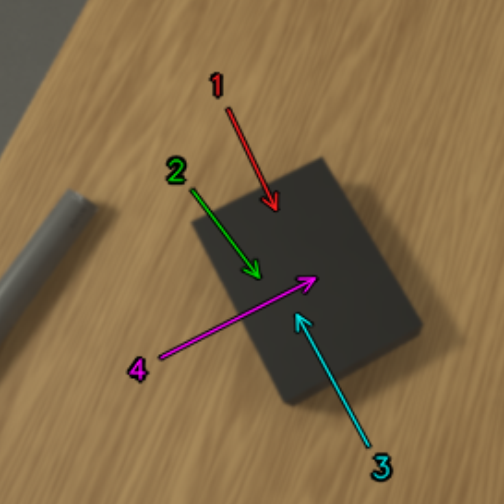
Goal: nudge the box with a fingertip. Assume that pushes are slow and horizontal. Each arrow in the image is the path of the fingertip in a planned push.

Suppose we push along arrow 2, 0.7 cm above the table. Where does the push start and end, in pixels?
From [192, 190] to [258, 276]

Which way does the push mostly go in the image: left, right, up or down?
down

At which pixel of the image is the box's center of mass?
[307, 280]

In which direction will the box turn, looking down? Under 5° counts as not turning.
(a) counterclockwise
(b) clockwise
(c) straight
a
